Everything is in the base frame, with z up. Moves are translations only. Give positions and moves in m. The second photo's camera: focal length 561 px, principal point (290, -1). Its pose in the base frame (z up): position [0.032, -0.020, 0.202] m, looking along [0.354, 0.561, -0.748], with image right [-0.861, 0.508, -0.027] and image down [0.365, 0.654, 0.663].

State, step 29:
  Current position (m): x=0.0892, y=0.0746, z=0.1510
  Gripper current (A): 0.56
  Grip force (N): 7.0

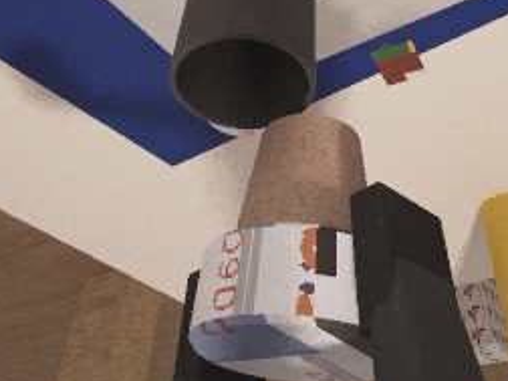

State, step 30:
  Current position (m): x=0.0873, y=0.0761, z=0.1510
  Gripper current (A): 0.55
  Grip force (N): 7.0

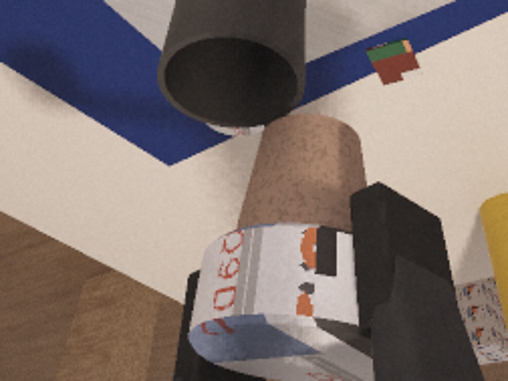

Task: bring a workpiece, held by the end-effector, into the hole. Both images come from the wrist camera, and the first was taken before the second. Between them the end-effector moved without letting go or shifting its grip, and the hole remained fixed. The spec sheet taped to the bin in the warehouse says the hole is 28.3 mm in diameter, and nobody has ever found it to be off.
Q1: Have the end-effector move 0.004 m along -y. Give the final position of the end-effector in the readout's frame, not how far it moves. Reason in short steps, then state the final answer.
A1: Now at x=0.0873, y=0.0761, z=0.1510
Move by x=0.0000, y=-0.0040, z=0.0000
x: 0.0873 + 0.0000 = 0.0873
y: 0.0761 - 0.0040 = 0.0721
z: 0.1510 + 0.0000 = 0.1510
Answer: x=0.0873, y=0.0721, z=0.1510
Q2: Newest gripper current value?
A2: 0.55 A
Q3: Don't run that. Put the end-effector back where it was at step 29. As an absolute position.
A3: x=0.0892, y=0.0746, z=0.1510
